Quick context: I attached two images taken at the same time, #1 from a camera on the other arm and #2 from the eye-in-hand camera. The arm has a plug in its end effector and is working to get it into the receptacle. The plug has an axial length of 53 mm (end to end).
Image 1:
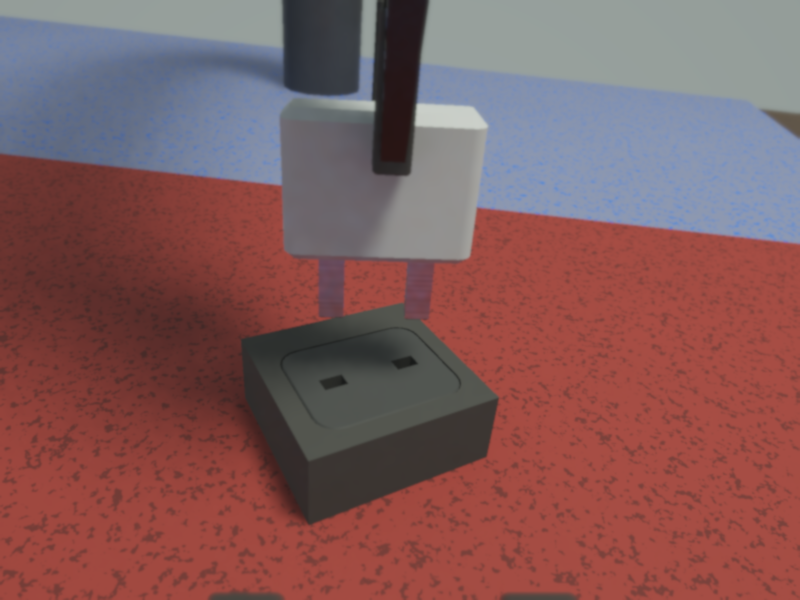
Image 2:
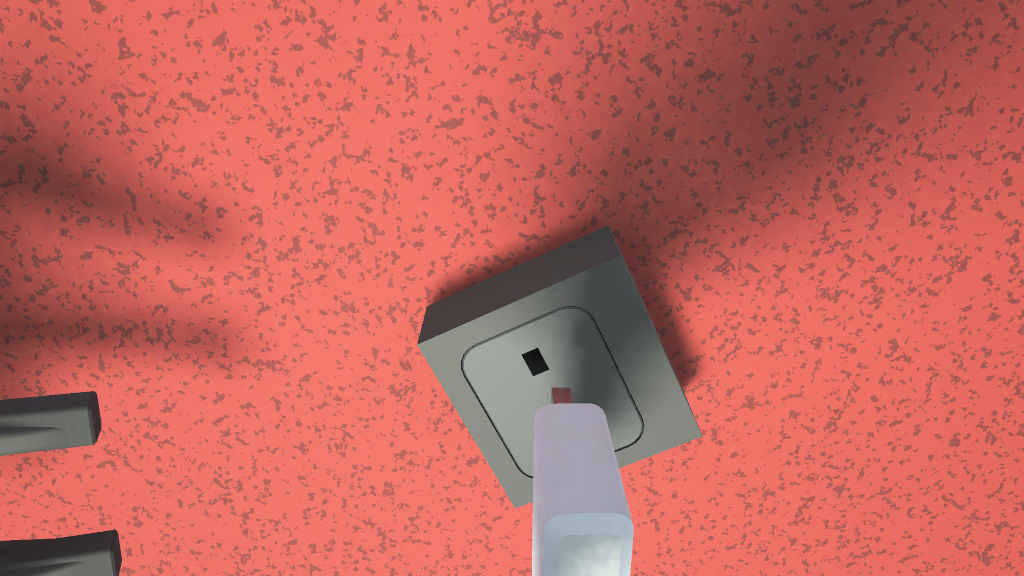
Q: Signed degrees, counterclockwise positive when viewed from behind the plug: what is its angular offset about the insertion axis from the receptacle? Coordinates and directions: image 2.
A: -26
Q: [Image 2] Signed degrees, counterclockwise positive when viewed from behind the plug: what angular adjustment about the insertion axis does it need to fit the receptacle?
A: +26
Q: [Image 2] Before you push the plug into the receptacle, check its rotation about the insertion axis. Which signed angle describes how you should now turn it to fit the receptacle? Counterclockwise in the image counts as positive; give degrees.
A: +26°
